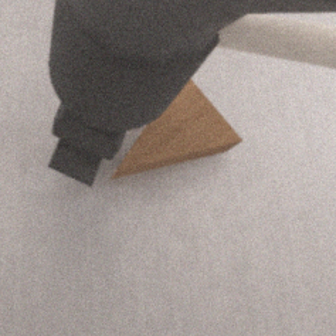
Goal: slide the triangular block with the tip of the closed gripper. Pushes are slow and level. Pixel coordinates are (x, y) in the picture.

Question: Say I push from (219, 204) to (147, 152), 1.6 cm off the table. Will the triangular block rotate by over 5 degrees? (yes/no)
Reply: yes
